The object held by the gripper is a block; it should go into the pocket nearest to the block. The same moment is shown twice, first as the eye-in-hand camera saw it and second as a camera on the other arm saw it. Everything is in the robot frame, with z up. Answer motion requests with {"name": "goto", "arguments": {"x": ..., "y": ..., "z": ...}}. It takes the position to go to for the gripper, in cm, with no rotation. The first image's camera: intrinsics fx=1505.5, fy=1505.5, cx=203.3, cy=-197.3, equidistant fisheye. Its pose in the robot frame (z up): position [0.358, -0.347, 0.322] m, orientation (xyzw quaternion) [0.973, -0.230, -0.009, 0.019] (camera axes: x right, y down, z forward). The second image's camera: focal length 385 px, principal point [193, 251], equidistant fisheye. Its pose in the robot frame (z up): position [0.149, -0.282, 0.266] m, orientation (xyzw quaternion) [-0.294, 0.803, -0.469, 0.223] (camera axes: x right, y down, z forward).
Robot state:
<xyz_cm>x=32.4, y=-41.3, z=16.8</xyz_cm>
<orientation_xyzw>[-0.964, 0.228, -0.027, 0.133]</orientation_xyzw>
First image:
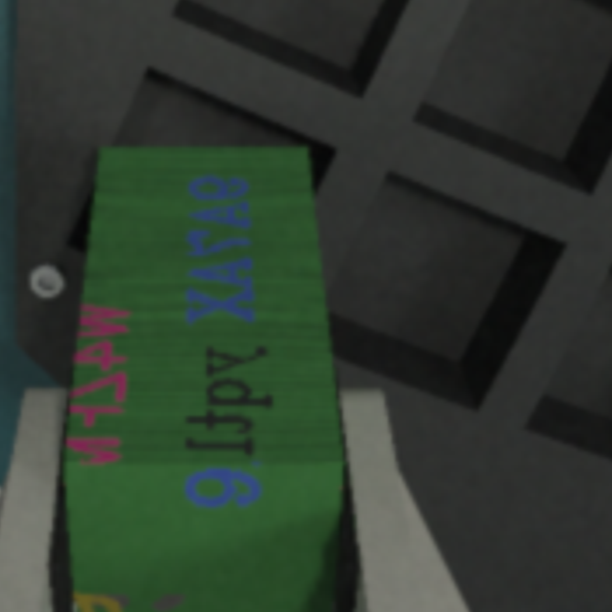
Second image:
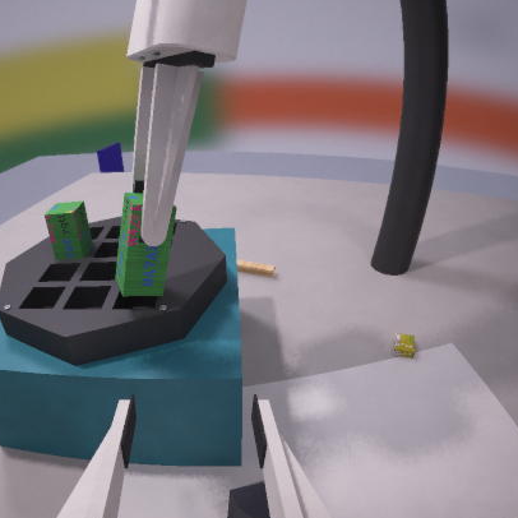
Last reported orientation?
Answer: [-0.964, 0.228, -0.027, 0.133]

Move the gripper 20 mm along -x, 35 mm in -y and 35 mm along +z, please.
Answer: {"name": "goto", "arguments": {"x": 30.4, "y": -44.8, "z": 20.3}}
